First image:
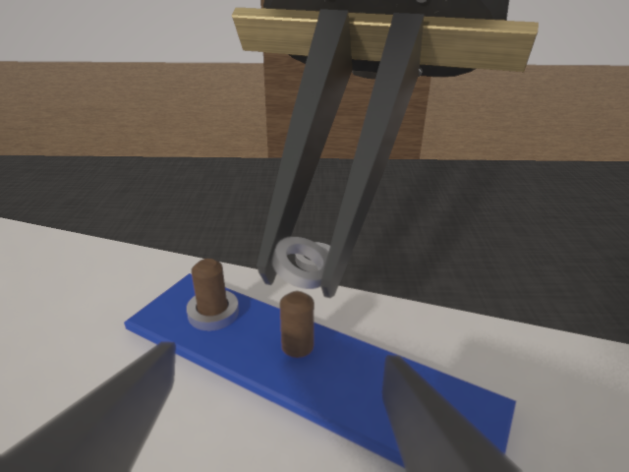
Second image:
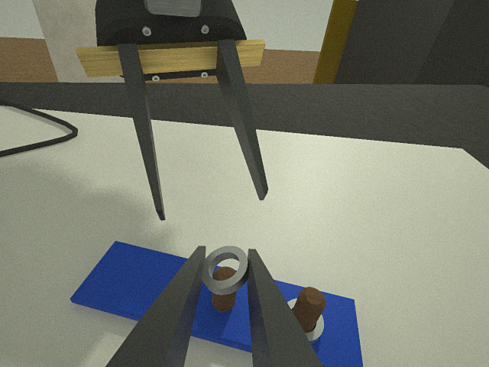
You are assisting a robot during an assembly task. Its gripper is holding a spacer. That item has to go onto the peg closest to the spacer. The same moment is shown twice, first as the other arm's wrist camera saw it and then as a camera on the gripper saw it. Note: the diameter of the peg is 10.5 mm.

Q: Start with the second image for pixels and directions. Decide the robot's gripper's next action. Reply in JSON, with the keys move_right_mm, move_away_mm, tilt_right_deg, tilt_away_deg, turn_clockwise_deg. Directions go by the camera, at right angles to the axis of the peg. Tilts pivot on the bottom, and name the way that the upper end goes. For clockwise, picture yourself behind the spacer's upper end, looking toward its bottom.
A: {"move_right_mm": -0.4, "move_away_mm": 4.2, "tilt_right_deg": 21, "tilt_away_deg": 1, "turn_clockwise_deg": 0}
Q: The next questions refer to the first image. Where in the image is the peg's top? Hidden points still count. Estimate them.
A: [296, 297]
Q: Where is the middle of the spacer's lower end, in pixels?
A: [300, 267]
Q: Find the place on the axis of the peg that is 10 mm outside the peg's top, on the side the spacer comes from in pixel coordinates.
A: [296, 270]
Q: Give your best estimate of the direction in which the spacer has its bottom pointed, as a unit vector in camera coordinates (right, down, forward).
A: [-0.35, 0.73, 0.59]
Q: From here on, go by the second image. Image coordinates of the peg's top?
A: [225, 274]
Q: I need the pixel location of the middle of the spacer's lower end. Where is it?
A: [227, 272]
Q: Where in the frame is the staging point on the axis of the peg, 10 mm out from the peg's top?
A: [227, 259]
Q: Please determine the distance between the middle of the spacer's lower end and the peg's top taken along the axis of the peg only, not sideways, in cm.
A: 0.82 cm
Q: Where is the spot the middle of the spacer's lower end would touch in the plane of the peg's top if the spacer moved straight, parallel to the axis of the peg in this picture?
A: [226, 284]
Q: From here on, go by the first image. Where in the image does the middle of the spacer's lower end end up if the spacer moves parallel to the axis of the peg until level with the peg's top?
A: [300, 288]
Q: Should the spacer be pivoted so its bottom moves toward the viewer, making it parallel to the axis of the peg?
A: yes
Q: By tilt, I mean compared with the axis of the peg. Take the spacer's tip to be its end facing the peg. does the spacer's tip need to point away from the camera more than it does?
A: no
